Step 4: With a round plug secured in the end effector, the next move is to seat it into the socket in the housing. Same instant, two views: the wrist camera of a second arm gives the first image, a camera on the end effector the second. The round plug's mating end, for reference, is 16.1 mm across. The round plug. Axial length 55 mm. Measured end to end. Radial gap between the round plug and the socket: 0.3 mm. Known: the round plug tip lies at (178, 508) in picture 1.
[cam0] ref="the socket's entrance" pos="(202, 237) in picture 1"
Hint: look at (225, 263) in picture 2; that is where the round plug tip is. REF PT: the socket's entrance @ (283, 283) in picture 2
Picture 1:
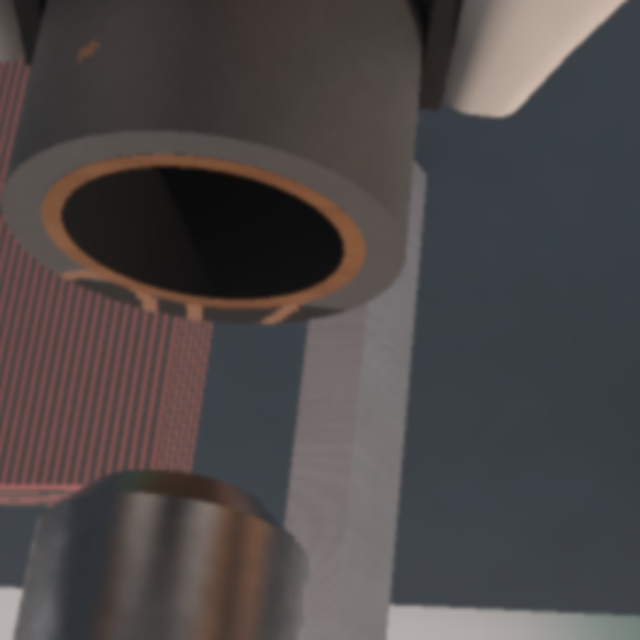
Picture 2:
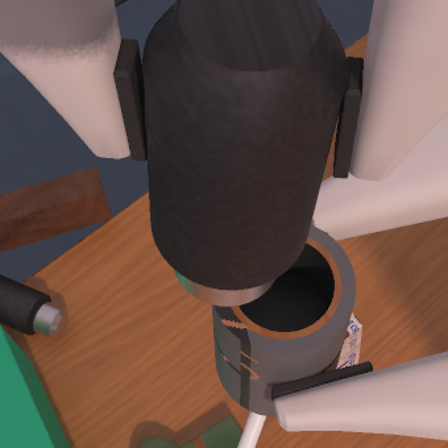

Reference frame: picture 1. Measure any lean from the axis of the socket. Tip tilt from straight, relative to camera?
3° away from the camera.
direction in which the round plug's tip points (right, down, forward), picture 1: [0.13, -0.80, 0.59]
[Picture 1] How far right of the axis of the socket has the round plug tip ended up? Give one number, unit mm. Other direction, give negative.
1
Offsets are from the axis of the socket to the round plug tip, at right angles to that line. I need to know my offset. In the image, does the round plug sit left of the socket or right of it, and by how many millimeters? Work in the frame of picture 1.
Right of it, 1 mm
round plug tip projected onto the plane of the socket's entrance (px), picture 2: (226, 298)
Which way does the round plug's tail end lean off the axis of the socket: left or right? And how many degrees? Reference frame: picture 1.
0°
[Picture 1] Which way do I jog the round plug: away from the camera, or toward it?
toward
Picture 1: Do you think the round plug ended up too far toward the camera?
No
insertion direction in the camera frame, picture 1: [0.13, -0.83, 0.54]
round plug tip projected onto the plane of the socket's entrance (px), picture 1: (208, 306)
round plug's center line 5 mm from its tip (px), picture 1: (165, 591)
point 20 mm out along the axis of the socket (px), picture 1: (149, 579)
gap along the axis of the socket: 13 mm
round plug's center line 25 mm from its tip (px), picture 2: (234, 174)
